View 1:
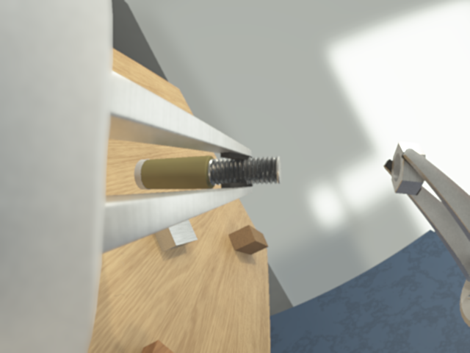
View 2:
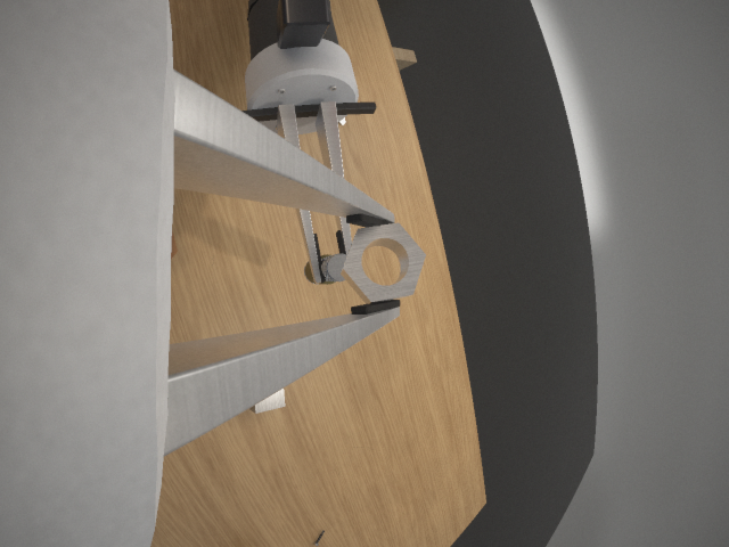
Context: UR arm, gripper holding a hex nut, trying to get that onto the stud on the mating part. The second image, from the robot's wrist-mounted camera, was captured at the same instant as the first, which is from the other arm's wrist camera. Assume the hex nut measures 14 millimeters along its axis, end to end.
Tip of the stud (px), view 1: (279, 169)
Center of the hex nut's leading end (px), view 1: (396, 167)
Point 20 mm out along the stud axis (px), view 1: (315, 168)
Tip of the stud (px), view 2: (340, 267)
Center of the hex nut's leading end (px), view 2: (379, 267)
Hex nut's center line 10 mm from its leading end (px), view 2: (383, 263)
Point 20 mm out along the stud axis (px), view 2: (348, 266)
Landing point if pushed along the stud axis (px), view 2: (340, 271)
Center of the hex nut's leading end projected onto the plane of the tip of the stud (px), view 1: (280, 170)
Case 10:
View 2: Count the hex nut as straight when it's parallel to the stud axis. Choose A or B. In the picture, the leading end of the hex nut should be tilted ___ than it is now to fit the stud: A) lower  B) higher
B
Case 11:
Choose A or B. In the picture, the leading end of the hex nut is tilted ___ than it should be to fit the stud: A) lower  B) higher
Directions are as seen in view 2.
A
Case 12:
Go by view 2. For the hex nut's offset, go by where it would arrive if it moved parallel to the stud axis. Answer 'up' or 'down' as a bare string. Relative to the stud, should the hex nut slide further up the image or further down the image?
up
